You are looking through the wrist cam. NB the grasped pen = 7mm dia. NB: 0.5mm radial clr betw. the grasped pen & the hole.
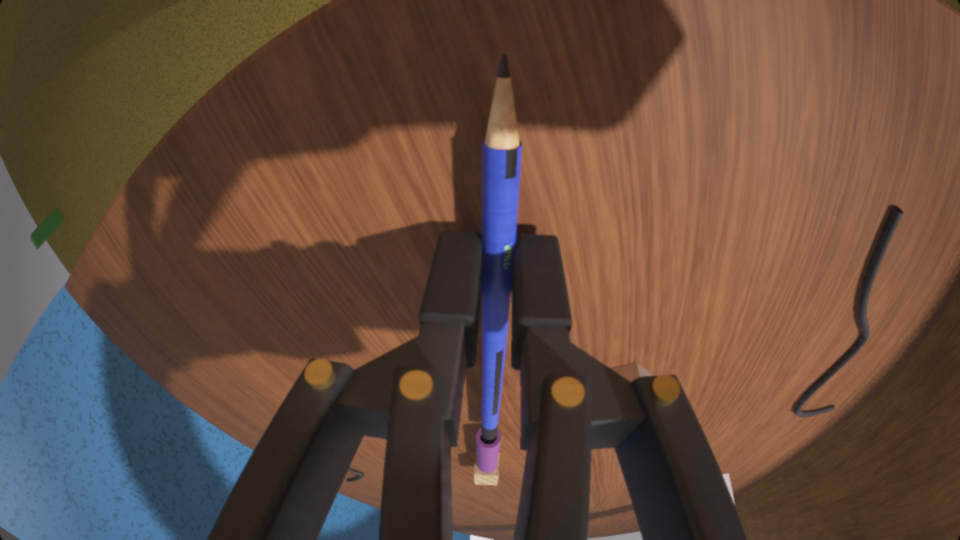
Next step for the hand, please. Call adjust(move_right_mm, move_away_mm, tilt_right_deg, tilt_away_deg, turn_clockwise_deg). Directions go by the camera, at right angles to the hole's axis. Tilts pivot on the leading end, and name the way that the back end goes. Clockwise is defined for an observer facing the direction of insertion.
adjust(-0.3, 0.0, 0, 0, 0)
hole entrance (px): (488, 436)
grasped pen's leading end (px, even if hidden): (489, 433)
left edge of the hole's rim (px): (479, 436)
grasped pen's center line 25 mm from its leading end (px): (490, 412)
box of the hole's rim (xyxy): [479, 429, 496, 444]
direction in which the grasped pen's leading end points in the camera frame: [0.00, 0.74, 0.67]
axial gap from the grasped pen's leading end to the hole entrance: 4 mm
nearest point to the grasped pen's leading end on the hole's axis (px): (488, 433)
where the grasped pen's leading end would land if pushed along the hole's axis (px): (489, 436)
